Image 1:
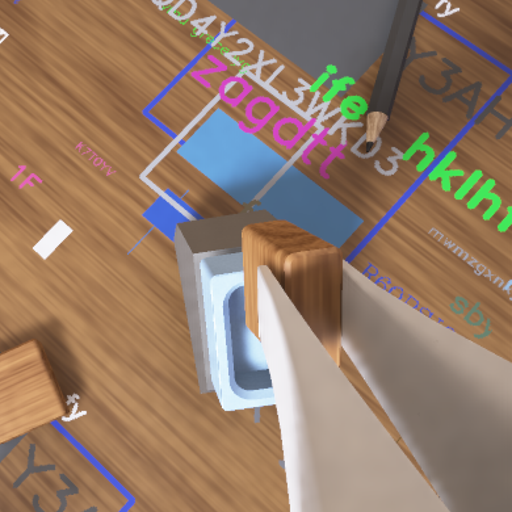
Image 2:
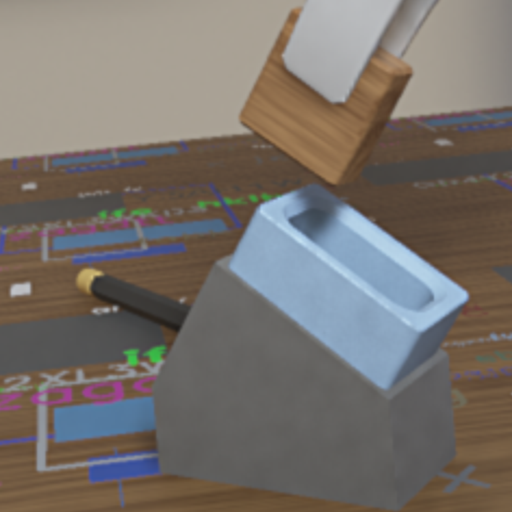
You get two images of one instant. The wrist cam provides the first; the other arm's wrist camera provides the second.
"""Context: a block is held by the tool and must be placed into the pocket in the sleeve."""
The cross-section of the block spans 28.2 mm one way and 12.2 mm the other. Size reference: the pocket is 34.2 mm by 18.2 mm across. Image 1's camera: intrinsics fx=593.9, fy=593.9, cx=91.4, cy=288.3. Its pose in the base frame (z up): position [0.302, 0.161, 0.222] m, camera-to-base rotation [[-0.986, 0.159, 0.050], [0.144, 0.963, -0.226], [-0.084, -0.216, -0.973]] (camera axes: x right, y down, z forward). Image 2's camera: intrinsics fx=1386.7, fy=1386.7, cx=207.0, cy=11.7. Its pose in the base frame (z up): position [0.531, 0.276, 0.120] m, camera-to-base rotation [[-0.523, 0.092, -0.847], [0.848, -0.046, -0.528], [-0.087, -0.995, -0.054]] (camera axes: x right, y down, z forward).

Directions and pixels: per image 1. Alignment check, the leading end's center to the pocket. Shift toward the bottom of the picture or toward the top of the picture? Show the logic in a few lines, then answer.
Leading end at (266, 275), pocket at (265, 340)
Gap along the axis ≈ 10.1 mm
Pushed straight in, it lands at (255, 262)
Its miss has a component of 78.7 px toward the top of the picture
Scale that way ≈ 3.34 px/mm
Offset = 78.7 / 3.34 = 23.6 mm
Final answer: Down

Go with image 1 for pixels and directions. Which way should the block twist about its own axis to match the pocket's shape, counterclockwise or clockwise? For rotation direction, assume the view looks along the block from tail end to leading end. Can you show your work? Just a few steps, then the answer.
Across its leading end, its midline runs from (246, 277) to (285, 272)
Matched to the pocket, that would run from (246, 278) to (285, 271)
So it's rolled about 2° clockwise
Final answer: Counterclockwise
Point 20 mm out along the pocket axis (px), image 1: (286, 375)
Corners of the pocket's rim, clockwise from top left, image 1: (228, 290), (294, 280), (299, 387), (237, 396)
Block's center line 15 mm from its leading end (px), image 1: (289, 293)
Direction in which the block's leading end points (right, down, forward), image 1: [-0.08, -0.31, 0.95]
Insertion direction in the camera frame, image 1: [-0.01, -0.36, 0.93]
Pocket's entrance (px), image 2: (364, 251)
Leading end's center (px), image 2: (295, 151)
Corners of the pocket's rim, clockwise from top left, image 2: (283, 214), (322, 197), (445, 287), (411, 310)
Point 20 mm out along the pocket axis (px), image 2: (405, 176)
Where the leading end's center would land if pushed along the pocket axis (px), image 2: (276, 188)

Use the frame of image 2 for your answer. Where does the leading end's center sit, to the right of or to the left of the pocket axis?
Left

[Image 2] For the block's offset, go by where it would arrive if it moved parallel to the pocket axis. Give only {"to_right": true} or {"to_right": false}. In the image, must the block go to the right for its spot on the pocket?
{"to_right": true}

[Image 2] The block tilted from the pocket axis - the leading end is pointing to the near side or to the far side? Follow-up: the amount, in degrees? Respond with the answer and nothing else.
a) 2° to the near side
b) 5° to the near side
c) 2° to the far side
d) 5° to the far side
b
